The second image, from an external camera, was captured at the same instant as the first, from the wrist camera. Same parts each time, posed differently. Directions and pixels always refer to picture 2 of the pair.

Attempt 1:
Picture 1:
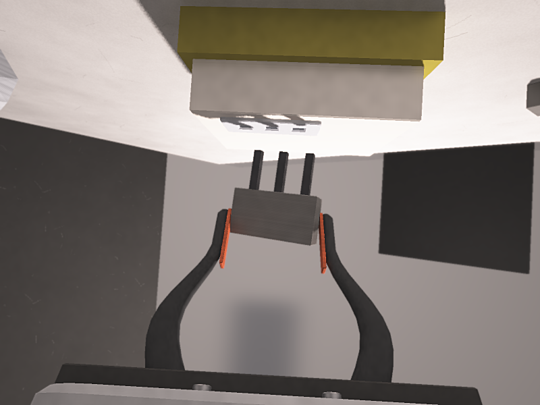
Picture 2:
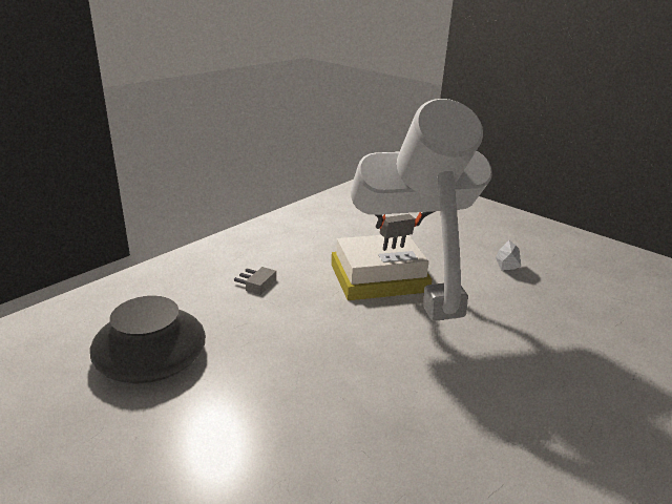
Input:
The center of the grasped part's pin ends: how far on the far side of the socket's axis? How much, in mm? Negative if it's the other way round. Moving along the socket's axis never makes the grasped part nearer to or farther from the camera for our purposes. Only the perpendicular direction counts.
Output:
-1.2
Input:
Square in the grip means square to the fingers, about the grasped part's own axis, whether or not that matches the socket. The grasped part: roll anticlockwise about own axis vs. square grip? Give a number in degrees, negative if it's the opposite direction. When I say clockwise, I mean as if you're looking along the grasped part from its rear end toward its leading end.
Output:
18
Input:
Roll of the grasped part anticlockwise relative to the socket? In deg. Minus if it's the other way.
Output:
15
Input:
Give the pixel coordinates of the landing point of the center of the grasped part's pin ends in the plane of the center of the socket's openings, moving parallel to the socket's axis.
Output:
(392, 256)
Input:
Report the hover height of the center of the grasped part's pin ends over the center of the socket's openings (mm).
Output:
10.0 mm

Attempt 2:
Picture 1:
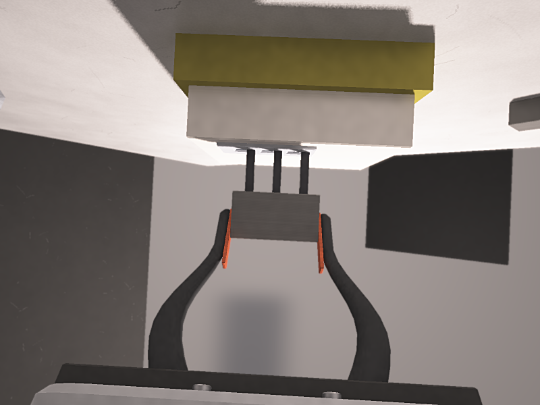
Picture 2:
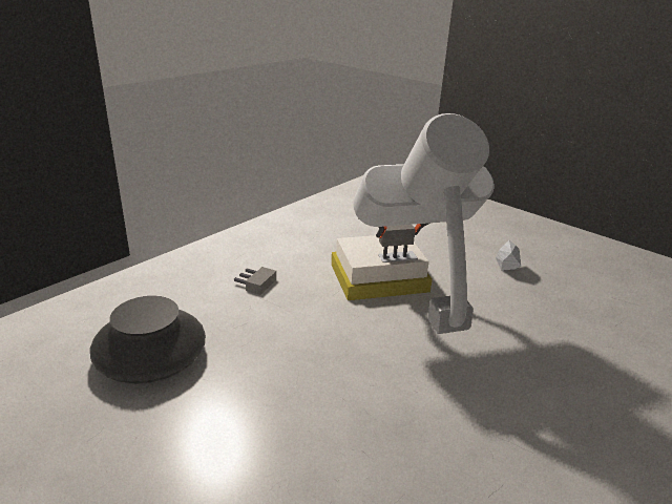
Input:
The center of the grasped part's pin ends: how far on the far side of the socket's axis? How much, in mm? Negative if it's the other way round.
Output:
-4.3
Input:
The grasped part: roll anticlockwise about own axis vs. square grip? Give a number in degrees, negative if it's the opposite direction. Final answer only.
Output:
0
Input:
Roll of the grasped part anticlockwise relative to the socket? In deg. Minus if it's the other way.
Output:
0
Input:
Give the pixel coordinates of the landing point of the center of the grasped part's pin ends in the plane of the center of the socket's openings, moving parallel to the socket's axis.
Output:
(394, 257)
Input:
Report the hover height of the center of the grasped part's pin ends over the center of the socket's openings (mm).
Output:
0.2 mm

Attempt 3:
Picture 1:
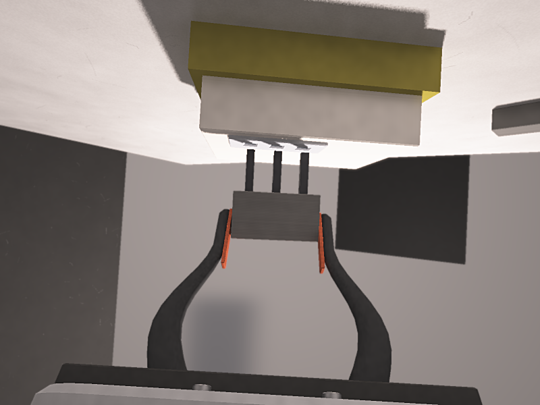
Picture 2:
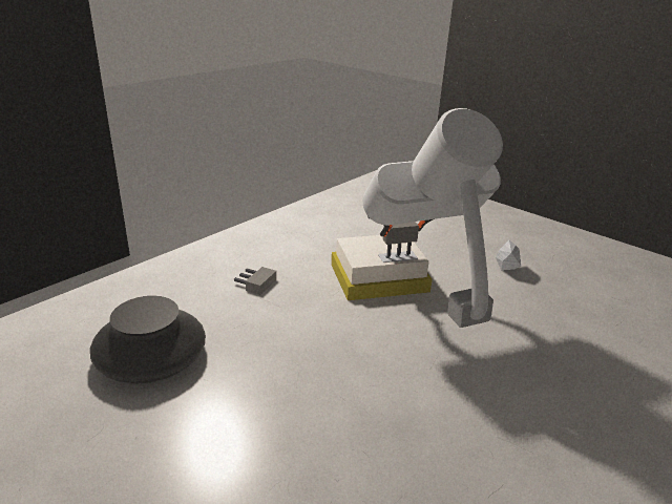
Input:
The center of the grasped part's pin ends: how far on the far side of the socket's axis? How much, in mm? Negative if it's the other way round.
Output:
-2.3
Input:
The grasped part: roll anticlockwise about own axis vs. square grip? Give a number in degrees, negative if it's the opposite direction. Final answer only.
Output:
-5
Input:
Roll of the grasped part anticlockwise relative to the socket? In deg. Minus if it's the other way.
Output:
1
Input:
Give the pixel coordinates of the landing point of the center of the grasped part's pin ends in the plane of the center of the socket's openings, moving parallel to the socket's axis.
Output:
(398, 257)
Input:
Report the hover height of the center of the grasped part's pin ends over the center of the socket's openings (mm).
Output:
2.5 mm

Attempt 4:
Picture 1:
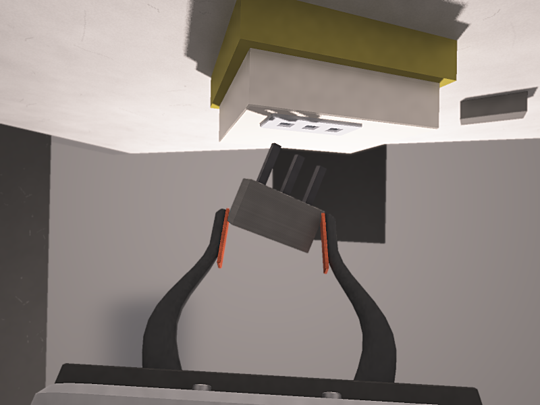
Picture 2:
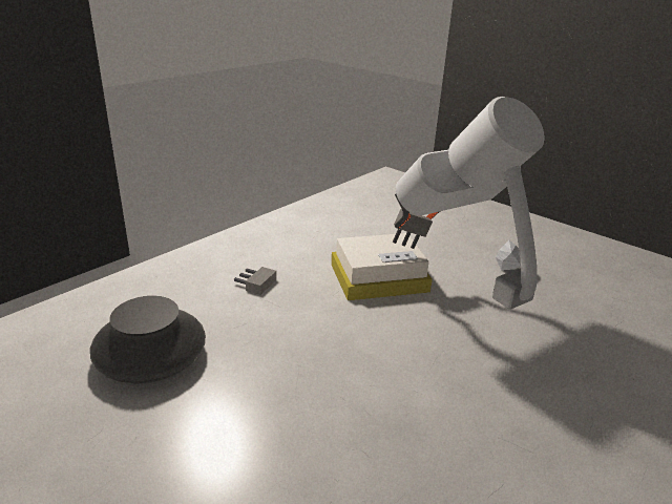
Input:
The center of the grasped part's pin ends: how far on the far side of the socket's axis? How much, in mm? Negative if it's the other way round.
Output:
2.0
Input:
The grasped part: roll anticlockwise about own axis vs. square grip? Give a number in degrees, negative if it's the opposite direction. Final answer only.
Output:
-21
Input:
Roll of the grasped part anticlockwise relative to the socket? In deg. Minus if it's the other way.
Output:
-2
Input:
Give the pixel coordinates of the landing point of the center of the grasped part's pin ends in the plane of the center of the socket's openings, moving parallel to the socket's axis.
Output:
(402, 255)
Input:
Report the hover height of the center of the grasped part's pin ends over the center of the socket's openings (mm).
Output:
13.3 mm

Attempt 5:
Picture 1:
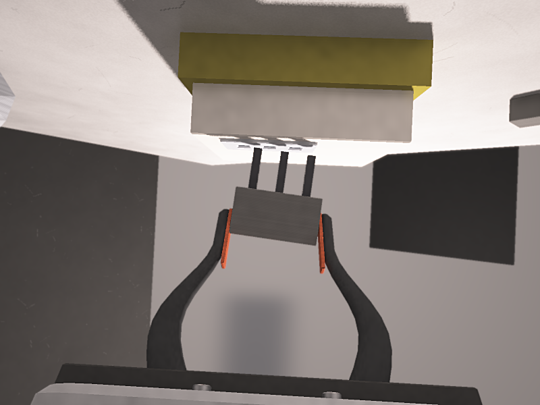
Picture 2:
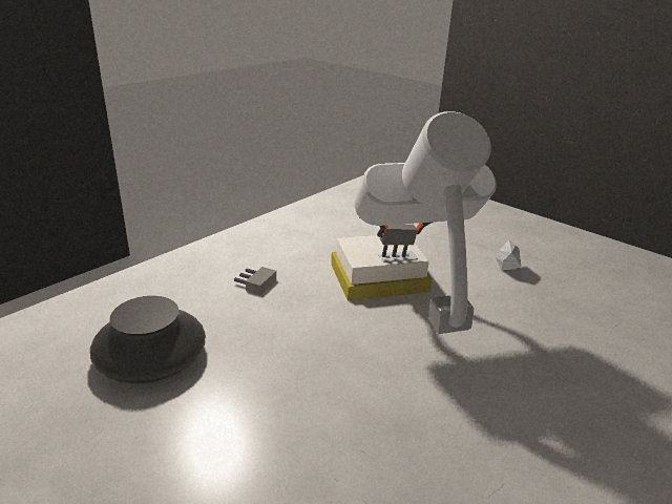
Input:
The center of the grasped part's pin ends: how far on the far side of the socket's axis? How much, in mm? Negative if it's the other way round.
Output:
-7.3
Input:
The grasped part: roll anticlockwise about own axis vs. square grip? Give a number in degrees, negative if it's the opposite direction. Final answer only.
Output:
0
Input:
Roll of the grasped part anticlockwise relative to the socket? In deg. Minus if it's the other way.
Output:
-1
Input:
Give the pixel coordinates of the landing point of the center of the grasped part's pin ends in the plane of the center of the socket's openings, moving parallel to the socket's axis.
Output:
(393, 258)
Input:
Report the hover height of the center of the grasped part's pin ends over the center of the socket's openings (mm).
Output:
2.7 mm

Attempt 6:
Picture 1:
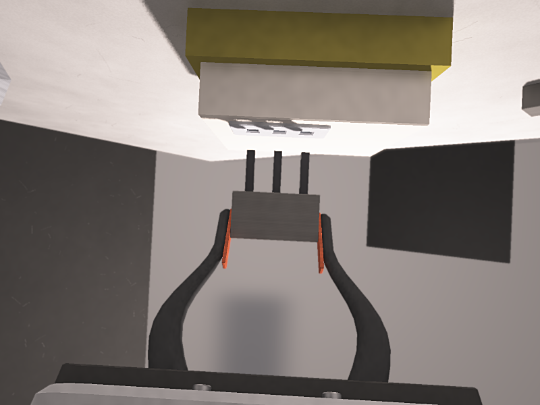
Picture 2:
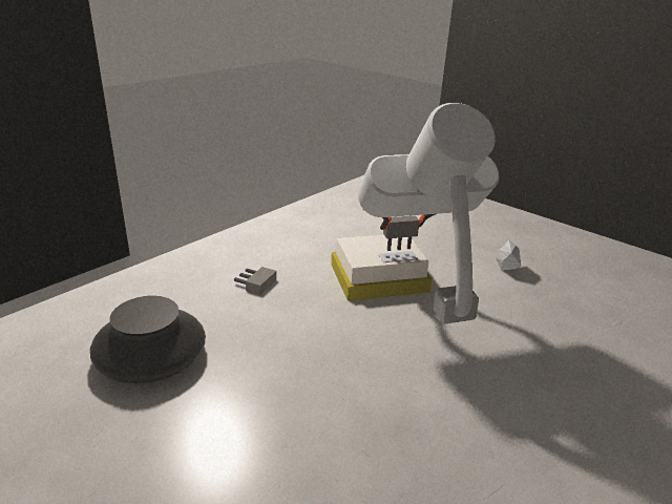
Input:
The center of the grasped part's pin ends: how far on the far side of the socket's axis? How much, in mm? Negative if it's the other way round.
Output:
0.0
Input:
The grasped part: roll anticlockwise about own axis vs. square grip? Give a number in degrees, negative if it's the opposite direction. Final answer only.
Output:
0
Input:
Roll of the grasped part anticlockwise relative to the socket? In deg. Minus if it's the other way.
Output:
0
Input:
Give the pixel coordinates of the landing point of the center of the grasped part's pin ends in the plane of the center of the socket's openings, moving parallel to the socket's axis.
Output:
(398, 256)
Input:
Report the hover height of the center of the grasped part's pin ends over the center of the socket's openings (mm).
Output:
8.6 mm
